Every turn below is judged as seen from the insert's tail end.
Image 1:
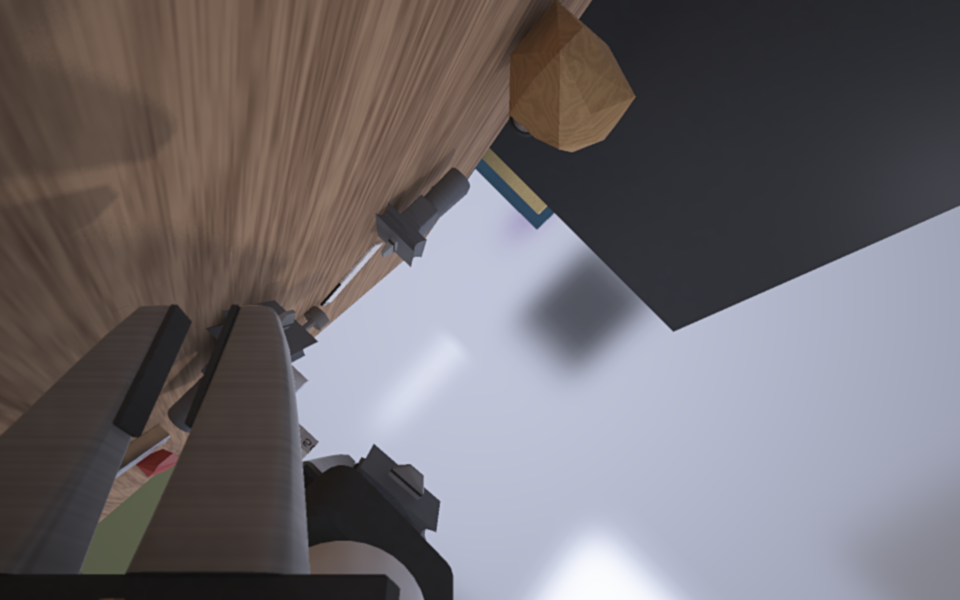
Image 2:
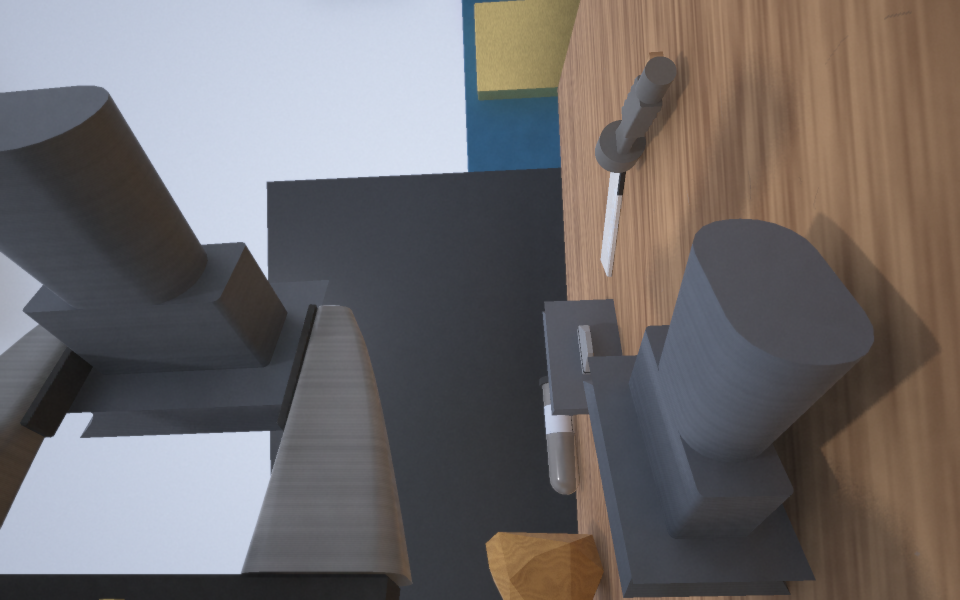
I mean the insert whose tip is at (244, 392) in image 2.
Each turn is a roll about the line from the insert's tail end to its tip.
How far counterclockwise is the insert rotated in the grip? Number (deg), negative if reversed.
-0.2
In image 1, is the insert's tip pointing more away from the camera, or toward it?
Toward
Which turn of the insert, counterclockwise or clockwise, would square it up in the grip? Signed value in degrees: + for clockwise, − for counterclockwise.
-0.2
